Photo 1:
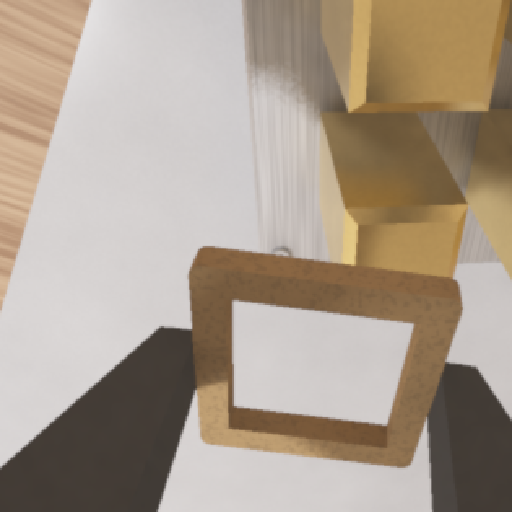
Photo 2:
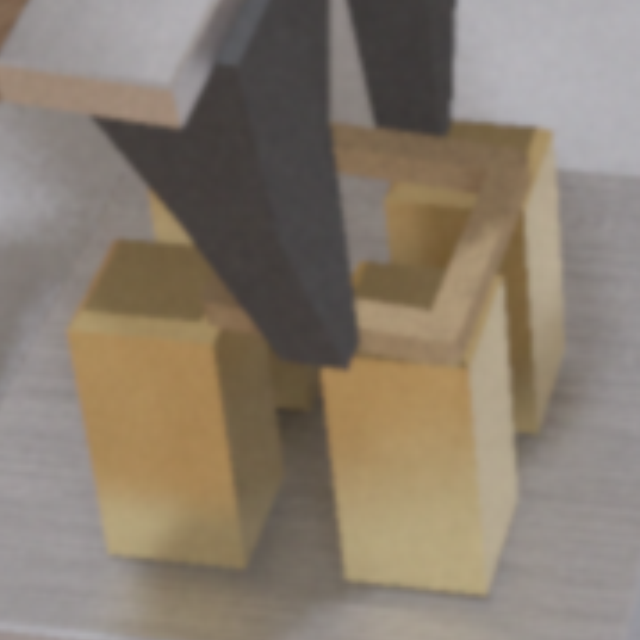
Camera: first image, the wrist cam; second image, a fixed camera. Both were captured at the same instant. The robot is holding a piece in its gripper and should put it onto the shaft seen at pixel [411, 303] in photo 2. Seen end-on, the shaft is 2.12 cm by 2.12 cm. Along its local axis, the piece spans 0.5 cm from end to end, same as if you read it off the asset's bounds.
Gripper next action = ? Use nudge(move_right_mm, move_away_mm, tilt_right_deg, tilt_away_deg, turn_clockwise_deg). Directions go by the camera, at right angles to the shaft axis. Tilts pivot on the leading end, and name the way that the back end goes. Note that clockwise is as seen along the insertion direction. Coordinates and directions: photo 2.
nudge(4.5, 16.5, 3, 10, -5)
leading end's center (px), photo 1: (317, 359)
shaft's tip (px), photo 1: (402, 267)
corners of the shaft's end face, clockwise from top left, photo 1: (357, 225), (458, 221), (442, 303), (352, 308)
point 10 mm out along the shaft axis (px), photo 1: (414, 301)
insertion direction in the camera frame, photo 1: [-0.11, -0.70, 0.71]
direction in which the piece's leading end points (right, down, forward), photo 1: [0.07, -0.69, 0.72]
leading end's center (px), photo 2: (372, 250)
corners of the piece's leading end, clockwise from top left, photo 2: (291, 140), (534, 177), (459, 369), (203, 327)
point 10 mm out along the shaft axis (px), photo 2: (406, 246)
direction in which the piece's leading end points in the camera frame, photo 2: [0.05, 0.65, 0.76]
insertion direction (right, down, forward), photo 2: [0.02, 0.77, 0.64]
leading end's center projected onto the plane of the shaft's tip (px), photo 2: (385, 381)
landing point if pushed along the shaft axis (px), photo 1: (306, 273)
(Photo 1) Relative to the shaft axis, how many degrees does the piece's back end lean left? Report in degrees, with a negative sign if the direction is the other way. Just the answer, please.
+9.8
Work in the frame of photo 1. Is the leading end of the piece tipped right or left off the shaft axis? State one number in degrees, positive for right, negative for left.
+9.8
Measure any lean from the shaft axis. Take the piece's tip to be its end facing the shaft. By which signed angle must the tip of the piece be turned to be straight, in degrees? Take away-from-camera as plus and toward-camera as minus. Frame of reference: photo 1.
-2.7°
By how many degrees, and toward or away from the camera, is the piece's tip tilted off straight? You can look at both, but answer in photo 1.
2.7 degrees, away from the camera.
